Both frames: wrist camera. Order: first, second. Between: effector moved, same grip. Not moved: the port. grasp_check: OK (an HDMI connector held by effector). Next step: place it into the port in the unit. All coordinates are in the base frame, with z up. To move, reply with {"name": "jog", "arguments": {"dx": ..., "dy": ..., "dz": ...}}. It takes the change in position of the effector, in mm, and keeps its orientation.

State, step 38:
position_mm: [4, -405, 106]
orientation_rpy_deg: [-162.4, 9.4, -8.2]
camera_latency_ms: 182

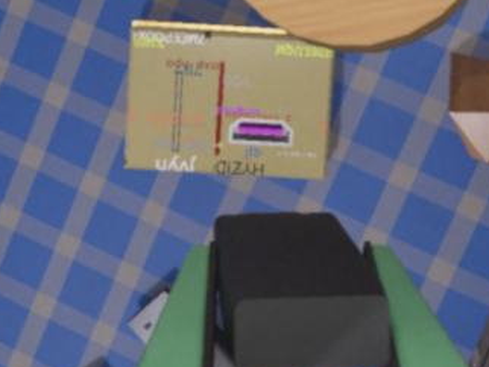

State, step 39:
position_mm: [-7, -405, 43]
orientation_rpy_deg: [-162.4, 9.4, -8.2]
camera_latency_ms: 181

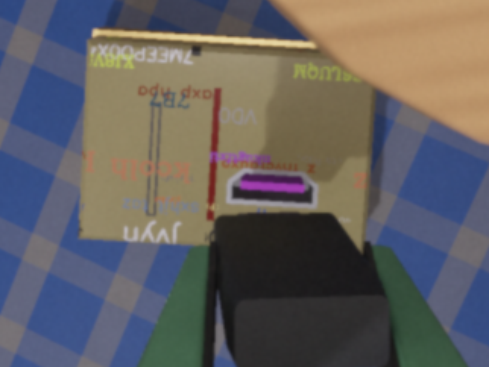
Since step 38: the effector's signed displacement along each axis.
[-11, 0, -63]
